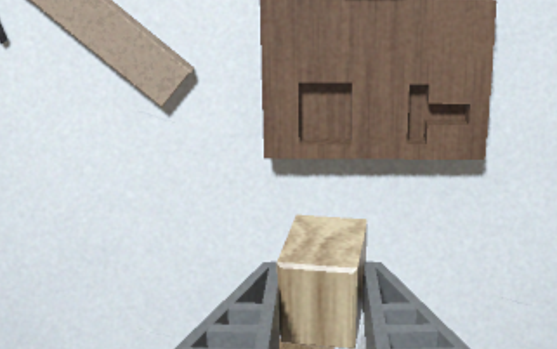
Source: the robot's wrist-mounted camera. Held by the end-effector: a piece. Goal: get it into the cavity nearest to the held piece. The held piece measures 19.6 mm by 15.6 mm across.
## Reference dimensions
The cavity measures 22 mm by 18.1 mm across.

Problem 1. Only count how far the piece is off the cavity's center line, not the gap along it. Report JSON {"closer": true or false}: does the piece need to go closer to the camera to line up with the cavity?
{"closer": true}
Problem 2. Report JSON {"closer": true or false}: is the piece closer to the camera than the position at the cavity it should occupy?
{"closer": false}
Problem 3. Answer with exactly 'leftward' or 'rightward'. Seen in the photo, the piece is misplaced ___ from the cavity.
rightward
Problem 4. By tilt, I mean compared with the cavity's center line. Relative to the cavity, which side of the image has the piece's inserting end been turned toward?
Right
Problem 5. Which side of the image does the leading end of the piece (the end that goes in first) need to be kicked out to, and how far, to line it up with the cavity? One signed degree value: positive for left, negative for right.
9°
